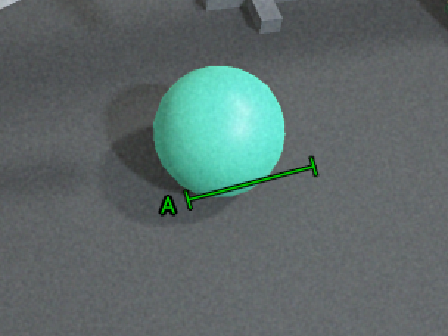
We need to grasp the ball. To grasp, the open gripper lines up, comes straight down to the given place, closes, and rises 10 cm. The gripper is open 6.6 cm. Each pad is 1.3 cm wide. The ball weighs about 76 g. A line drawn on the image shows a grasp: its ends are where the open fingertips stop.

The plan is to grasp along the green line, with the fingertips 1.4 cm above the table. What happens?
A finger hits the ball on the way in.
